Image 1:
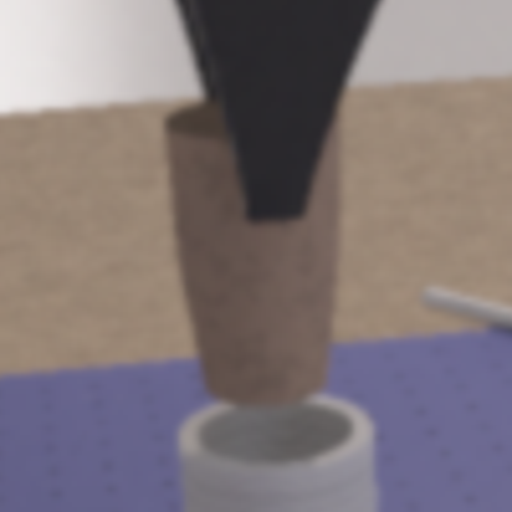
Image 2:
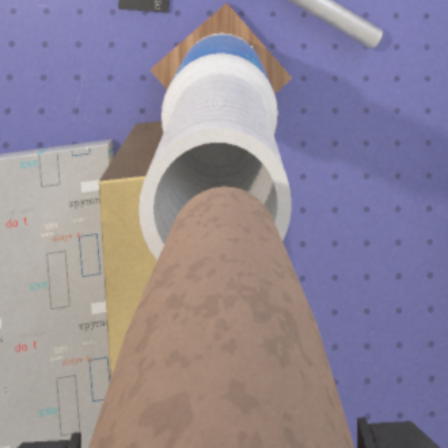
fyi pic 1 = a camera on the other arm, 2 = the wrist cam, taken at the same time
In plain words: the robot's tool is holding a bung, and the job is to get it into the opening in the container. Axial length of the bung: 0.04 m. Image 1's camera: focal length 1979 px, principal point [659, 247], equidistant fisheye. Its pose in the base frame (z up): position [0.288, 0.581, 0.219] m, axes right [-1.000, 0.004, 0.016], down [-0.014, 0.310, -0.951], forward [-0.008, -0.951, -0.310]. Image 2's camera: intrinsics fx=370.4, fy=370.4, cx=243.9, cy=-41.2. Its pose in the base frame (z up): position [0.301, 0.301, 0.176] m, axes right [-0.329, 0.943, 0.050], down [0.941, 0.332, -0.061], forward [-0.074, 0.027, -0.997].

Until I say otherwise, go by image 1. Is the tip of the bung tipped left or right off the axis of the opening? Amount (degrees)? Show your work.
Tip at [266, 383]
20 mm back along its center line: [258, 254]
If it were straight, that would be at [259, 254]
The difference has a component of 0.5 px left
At about 6.92 px/mm, that's 0.5 / 6.92 = 0.1 mm
Its rear end leans asin(0.1 / 20) = 0° that way
=> 0°
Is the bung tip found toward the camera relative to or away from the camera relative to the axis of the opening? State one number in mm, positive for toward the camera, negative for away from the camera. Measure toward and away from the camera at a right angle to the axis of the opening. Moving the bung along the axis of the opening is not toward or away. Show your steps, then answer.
Image 1: tip at [266, 383], opening at [275, 430]
Image 2: tip at [223, 242], opening at [216, 205]
Let g be the gap along the axis, d the offset away from image 1's camera, and s the offset to the right in image 1
s ≈ -1.0 mm
In image 1 it looks 7.0 mm out along the axis: 0.92 g + 0.39 d = 7.0
In image 2 it looks 1.6 mm across the axis (right is positive): -1.0 d + 0.09 s = 1.6
Solving: g = 8.3 mm, d = -1.7 mm
=> 1.7
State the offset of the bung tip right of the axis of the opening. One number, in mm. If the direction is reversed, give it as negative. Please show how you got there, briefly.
Tip at [266, 383], opening at [275, 430]
Gap along the axis ≈ 8.3 mm
Pushed straight in, it lands at [269, 435]
Its miss has a component of 6.5 px left
Scale that way ≈ 6.67 px/mm
Offset = 6.5 / 6.67 = 1.0 mm
=> -1.0
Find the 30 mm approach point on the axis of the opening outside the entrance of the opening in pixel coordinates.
[265, 239]
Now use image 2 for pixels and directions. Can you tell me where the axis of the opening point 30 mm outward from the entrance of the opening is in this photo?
[208, 368]
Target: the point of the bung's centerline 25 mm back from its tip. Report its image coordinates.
[222, 414]
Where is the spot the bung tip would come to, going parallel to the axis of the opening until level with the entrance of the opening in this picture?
[223, 212]
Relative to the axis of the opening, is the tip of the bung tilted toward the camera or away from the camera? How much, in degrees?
0°
